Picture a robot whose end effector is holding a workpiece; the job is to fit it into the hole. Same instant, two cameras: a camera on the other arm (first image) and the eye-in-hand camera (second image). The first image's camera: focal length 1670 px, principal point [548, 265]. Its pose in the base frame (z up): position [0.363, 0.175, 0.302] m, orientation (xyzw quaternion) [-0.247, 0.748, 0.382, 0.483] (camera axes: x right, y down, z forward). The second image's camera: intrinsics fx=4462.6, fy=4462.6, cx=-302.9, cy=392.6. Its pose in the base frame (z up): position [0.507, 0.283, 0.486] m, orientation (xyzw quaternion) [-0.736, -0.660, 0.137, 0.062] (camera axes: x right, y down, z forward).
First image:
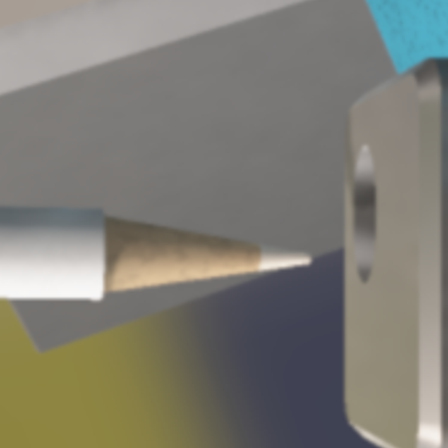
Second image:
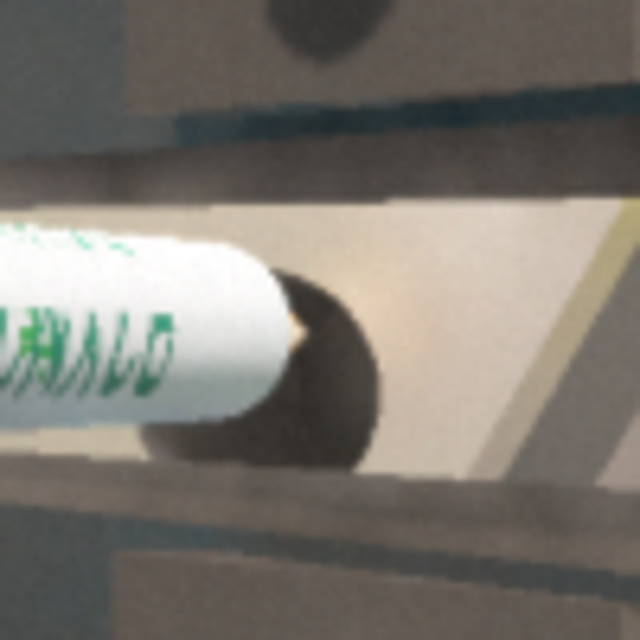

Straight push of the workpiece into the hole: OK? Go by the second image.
Not yet. Tilt the workpiece's back end 2.4° right, pivoting on its leading end. Shift the workpiece 3 mm left and 3 mm toward the bottom of the picture. Then slide it straight in.
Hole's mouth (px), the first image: [364, 214]
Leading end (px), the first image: [309, 258]
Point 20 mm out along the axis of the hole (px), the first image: [126, 212]
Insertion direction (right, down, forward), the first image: [0.96, 0.00, 0.28]
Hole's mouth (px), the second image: [255, 394]
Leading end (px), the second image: [295, 334]
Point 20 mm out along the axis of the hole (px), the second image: [167, 398]
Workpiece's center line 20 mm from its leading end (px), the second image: [189, 332]
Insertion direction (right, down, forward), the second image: [0.31, -0.01, 0.95]
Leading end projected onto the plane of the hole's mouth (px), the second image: [312, 334]
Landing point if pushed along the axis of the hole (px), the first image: [362, 258]
